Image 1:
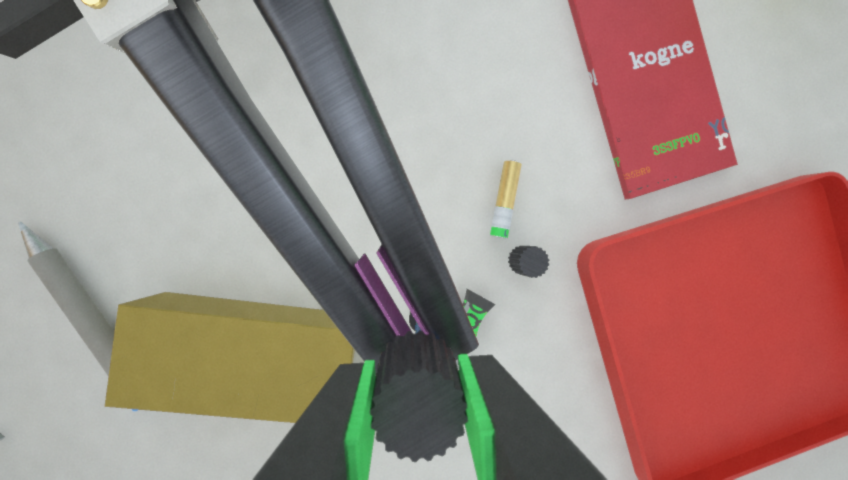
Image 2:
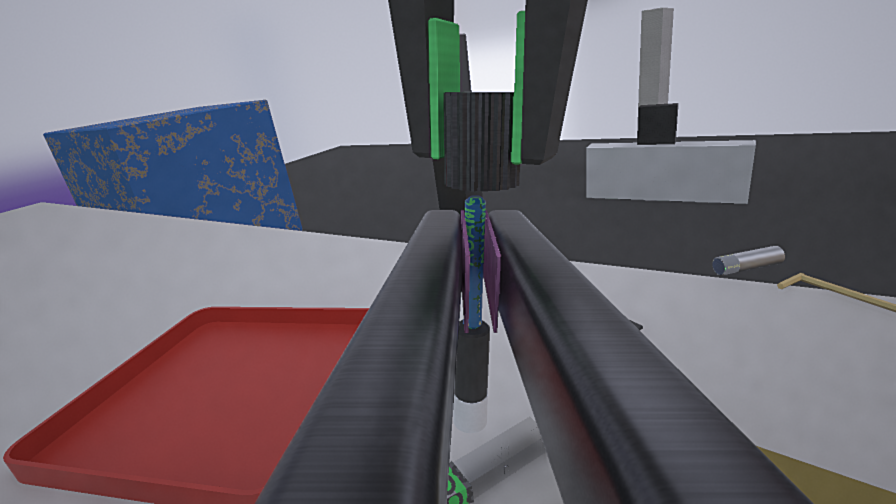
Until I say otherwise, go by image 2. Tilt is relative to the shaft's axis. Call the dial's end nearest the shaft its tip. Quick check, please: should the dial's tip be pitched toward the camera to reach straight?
No
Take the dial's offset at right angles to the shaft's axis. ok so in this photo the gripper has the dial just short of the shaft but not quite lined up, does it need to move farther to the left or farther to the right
farther to the left
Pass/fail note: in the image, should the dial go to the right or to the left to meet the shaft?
To the left
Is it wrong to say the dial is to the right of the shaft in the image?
No
